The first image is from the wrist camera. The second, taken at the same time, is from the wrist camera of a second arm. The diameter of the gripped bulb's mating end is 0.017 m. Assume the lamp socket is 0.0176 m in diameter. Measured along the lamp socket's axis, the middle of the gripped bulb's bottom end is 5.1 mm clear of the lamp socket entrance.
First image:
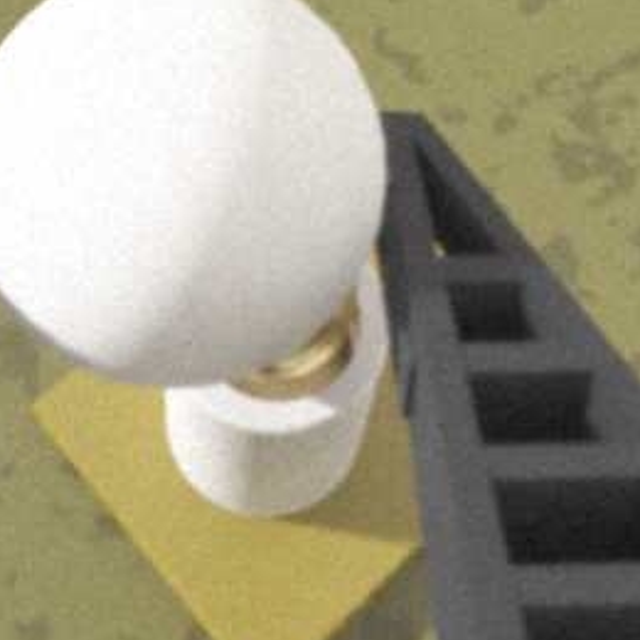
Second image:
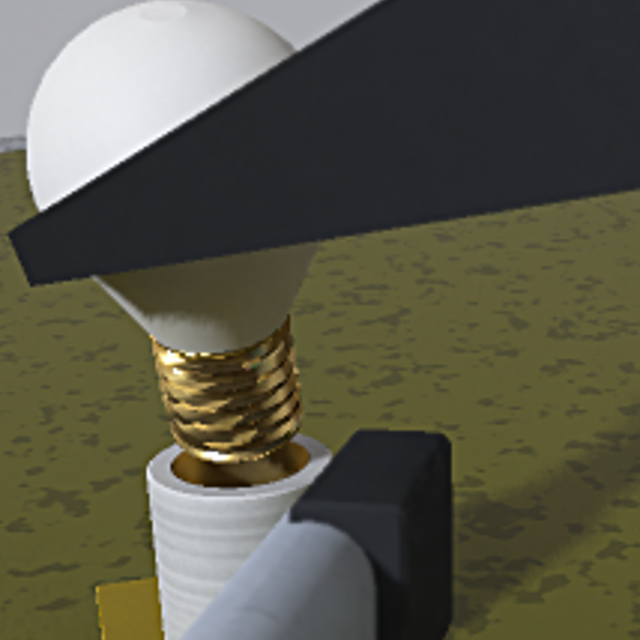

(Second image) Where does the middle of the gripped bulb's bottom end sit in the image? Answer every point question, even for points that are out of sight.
(238, 424)
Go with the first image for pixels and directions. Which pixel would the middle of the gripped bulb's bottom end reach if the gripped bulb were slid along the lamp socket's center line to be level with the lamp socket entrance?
(276, 319)
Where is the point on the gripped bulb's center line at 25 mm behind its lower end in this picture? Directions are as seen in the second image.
(207, 255)
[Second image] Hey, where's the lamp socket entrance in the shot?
(241, 461)
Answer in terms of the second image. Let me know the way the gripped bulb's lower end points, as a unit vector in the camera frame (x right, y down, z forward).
[0.00, 0.78, 0.63]
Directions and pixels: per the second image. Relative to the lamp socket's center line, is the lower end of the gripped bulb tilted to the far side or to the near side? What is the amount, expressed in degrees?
16 degrees to the far side
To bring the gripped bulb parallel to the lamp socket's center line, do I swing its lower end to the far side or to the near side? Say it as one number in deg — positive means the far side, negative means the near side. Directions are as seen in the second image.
-16
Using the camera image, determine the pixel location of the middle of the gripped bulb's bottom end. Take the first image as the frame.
(279, 300)
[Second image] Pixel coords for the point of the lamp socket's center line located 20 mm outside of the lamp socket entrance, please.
(228, 311)
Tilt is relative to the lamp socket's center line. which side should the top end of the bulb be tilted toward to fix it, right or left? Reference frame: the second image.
right
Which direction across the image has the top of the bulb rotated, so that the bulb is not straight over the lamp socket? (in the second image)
Left
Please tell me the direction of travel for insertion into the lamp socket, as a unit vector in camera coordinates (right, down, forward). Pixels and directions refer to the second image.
[-0.01, 0.93, 0.37]
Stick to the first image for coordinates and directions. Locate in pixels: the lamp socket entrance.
(277, 318)
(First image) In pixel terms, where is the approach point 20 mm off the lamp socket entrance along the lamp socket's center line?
(287, 237)
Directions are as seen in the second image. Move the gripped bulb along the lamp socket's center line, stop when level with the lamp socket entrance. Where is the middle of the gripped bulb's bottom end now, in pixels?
(241, 461)
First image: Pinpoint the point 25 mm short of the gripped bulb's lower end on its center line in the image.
(214, 220)
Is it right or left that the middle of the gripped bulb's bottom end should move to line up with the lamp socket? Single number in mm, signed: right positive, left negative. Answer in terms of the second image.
0
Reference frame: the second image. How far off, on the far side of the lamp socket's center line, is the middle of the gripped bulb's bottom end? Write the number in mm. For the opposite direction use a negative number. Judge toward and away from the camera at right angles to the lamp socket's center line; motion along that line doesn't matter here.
0
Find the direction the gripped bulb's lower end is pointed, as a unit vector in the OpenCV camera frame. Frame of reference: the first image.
[0.24, 0.49, 0.84]
